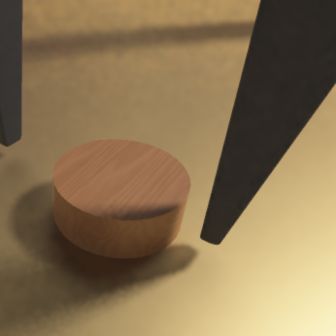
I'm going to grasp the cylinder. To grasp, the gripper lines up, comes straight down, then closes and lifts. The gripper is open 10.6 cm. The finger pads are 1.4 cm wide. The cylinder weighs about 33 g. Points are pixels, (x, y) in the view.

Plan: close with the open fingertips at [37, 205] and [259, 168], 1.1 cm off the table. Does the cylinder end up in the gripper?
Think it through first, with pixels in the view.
Way in: clear.
The fingers overlap it by 1.0 cm from their tips.
Width at the pads: 5.7 cm
Once gripped, the pads press on it head-on.
Weight: about 33 g
Center of mass: [117, 193], 0.0 cm horizontally from the middle of where it's gripped
The pads can hold that.
Answer: Yes
